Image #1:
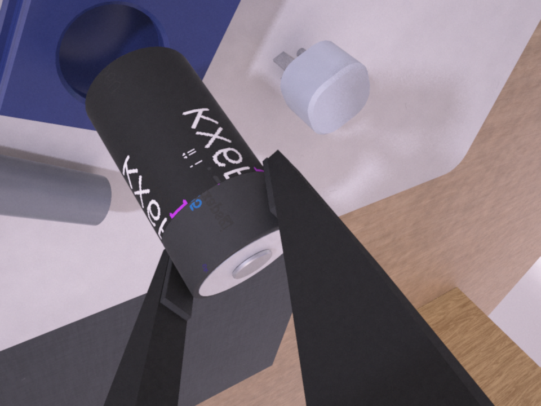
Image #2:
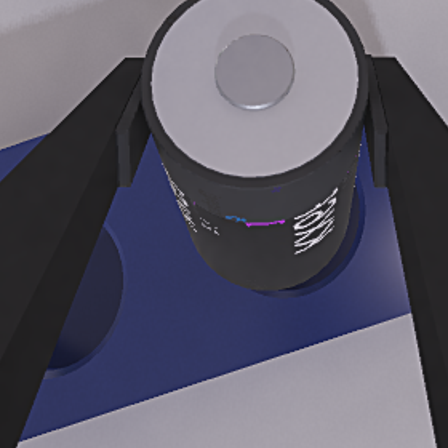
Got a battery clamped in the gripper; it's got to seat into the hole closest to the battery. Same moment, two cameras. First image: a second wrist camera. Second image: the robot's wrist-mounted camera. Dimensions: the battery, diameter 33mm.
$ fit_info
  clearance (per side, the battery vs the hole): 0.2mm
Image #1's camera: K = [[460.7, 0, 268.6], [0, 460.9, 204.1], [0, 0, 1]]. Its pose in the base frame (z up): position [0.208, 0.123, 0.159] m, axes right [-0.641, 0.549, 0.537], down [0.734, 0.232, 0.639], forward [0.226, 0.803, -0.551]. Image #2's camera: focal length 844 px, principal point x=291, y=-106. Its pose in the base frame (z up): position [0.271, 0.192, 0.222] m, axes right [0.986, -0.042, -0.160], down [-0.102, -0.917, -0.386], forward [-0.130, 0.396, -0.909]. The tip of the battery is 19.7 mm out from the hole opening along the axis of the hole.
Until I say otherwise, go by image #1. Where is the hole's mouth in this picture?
x=116, y=59
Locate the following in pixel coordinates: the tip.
x=140, y=91
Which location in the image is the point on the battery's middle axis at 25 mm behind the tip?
x=181, y=155
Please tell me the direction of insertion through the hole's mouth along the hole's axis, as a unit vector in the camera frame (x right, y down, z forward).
[-0.54, -0.64, 0.55]
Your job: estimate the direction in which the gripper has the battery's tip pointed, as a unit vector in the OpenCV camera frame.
[-0.54, -0.78, 0.31]
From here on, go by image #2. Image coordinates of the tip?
x=268, y=203
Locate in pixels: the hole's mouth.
x=284, y=208
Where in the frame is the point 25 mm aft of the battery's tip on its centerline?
x=263, y=160
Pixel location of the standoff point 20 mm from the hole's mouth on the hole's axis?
x=267, y=203
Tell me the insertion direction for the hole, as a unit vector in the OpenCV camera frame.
[0.16, 0.39, 0.91]
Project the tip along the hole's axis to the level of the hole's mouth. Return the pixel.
x=284, y=207
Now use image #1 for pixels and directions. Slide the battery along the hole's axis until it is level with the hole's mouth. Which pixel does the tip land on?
x=116, y=60
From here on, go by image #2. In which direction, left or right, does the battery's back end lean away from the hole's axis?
Right
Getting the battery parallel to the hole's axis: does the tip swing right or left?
Right
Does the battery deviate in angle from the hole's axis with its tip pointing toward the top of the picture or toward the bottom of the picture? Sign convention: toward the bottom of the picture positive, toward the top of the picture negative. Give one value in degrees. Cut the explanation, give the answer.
14
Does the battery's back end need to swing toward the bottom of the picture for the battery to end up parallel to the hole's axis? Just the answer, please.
Yes
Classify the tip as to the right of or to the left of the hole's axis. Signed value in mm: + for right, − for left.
0.1
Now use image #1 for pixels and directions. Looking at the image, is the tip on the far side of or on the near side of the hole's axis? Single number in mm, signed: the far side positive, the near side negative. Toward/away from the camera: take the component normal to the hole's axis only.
0.1
